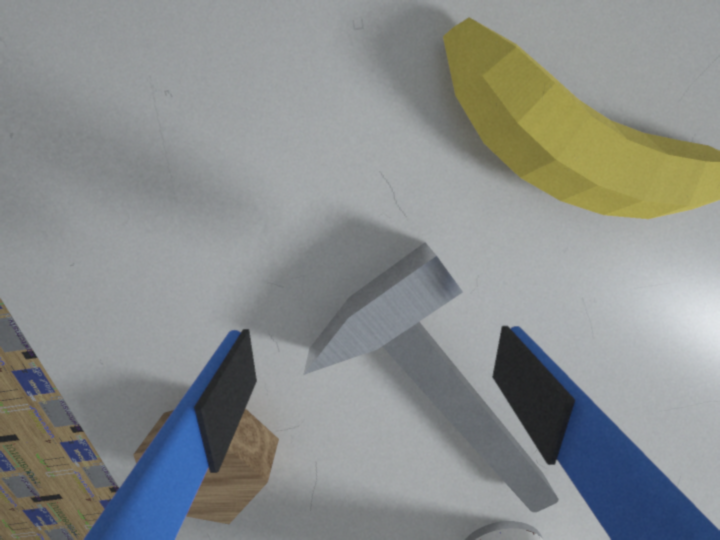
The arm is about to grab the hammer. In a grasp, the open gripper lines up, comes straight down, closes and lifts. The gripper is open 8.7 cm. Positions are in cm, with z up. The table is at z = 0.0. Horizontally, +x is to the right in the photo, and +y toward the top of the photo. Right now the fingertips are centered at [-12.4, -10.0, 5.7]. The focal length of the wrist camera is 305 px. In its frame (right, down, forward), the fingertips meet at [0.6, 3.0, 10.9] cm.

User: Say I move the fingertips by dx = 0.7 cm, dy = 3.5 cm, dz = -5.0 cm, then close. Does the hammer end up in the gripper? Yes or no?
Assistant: No

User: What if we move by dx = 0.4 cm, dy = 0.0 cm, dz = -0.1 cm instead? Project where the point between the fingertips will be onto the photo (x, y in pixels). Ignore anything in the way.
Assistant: [385, 351]

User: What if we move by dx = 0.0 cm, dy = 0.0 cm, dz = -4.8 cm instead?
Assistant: [369, 296]

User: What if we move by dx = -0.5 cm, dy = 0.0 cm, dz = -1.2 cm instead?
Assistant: [360, 334]

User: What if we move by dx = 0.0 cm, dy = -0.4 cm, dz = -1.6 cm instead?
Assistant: [373, 338]
